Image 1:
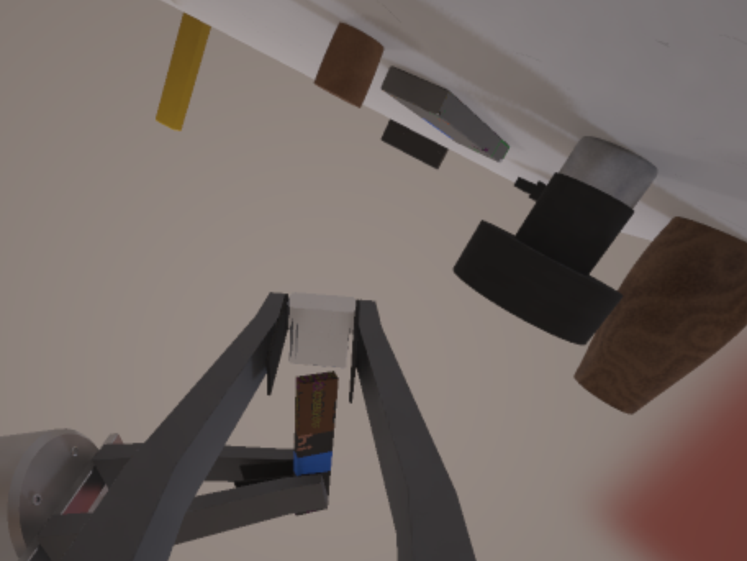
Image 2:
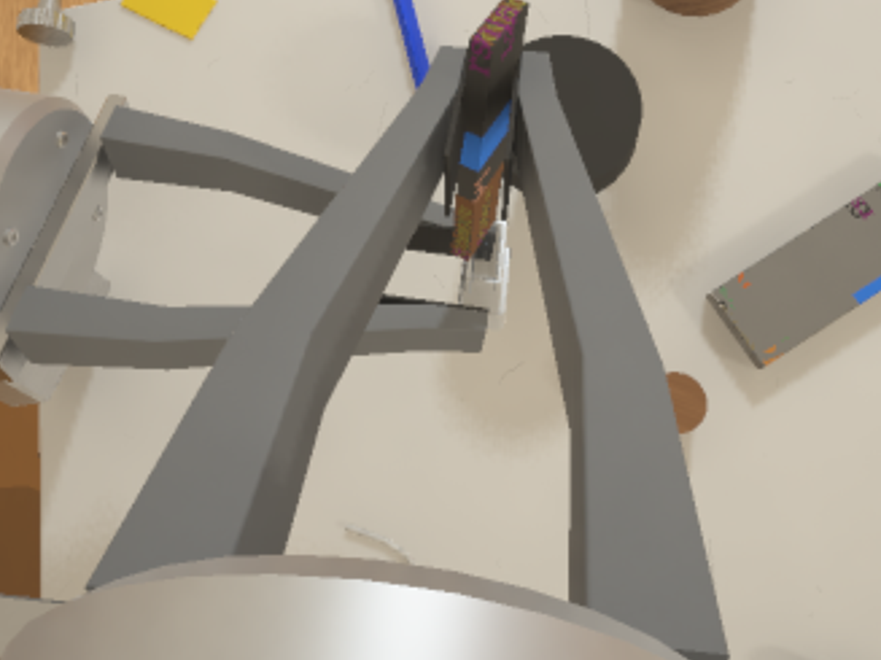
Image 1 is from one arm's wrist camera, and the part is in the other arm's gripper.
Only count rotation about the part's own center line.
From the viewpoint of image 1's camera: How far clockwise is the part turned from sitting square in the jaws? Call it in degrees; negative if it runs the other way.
-23

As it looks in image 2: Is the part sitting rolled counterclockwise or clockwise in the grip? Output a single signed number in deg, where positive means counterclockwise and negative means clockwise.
-23

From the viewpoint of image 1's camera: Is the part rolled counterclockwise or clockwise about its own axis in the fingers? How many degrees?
counterclockwise, 23°
